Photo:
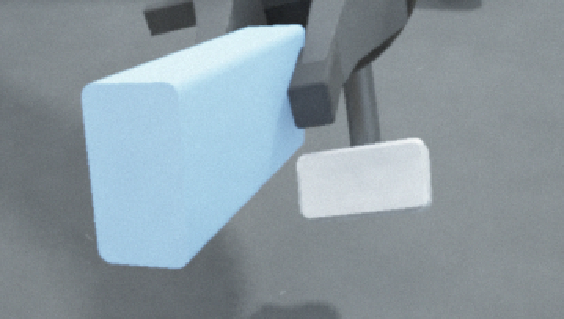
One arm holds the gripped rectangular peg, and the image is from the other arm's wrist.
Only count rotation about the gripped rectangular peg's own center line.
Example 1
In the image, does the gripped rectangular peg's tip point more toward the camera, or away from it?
toward
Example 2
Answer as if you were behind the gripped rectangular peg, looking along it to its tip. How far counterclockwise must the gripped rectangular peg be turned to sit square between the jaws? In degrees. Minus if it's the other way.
-9
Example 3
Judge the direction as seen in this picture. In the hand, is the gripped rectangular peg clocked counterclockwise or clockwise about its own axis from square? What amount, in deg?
clockwise, 9°
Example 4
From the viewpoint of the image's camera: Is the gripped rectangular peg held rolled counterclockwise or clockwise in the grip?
clockwise
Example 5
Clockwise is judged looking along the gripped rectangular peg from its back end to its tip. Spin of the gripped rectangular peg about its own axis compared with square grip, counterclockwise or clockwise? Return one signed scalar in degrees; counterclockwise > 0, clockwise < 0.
9
